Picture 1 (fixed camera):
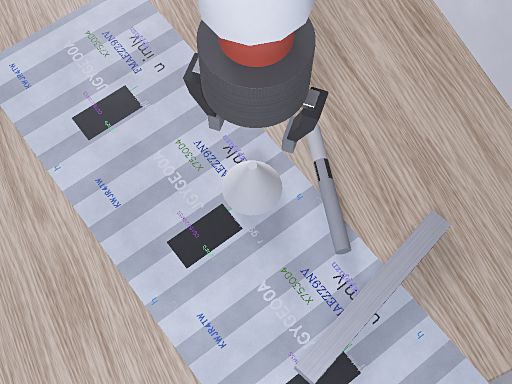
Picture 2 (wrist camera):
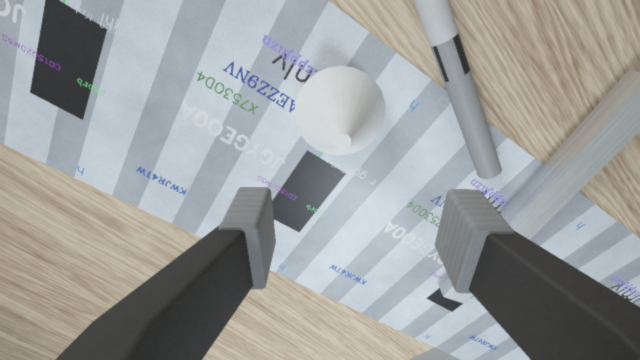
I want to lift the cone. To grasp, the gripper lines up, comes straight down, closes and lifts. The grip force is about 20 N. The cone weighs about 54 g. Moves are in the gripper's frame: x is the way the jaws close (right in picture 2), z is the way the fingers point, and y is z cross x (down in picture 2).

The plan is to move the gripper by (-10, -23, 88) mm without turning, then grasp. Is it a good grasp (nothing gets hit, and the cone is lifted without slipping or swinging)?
No

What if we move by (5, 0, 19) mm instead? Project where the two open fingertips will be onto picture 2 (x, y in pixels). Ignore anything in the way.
(293, 189) and (436, 190)

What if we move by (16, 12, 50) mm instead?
(323, 177) and (435, 178)

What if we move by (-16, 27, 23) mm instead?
(251, 234) and (376, 236)

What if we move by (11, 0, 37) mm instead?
(312, 168) and (439, 169)

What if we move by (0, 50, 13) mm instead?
(286, 289) and (409, 291)

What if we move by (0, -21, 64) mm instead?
(291, 105) and (405, 105)

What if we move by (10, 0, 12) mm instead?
(305, 198) and (456, 200)
